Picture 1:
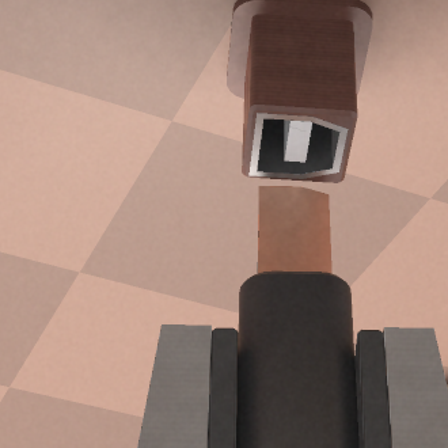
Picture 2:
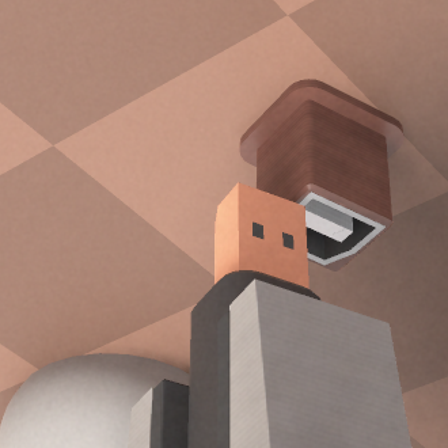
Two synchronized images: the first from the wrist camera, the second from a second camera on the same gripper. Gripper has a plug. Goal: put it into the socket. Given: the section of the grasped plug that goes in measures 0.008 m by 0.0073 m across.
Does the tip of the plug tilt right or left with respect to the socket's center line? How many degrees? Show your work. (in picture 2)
Tip at (254, 211)
10 mm back along its center line: (255, 289)
If it were straight, that would be at (253, 287)
The difference has a component of 2.6 px right
At about 9.95 px/mm, that's 2.6 / 9.95 = 0.3 mm
Its tail end leans asin(0.3 / 10) = 2° that way, so its tip points left
Answer: Left, 2 degrees

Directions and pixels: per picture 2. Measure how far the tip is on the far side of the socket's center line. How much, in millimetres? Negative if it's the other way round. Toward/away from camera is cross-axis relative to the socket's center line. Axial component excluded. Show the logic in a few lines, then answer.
Picture 2: tip at (254, 211), socket at (323, 231)
Picture 1: tip at (292, 209), socket at (298, 147)
Let g be the gap along the axis, d the offset away from picture 2's camera, and s the offset to the right in picture 2
s ≈ -7.4 mm
In picture 2 it looks -2.3 mm out along the axis: 0.77 g + 0.64 d + 0.02 s = -2.3
In picture 1 it looks 6.5 mm out along the axis: 0.77 g - 0.31 d - 0.56 s = 6.5
Solving: g = 1.1 mm, d = -4.7 mm
Answer: -4.7

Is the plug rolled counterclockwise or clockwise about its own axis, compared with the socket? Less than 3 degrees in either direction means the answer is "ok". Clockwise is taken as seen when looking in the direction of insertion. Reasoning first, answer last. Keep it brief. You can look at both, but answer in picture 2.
Across its tip, its midline runs from (221, 200) to (287, 223)
Matched to the socket, that would run from (222, 198) to (285, 224)
So it's rolled about 4° counterclockwise
Answer: Counterclockwise
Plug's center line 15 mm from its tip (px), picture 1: (294, 328)
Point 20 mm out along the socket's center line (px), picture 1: (298, 316)
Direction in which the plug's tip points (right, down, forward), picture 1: [0.01, -0.73, 0.68]
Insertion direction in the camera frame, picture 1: [0.02, -0.76, 0.65]
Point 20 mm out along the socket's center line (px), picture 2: (328, 389)
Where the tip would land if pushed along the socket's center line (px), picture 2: (254, 203)
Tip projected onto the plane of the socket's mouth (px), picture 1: (292, 200)
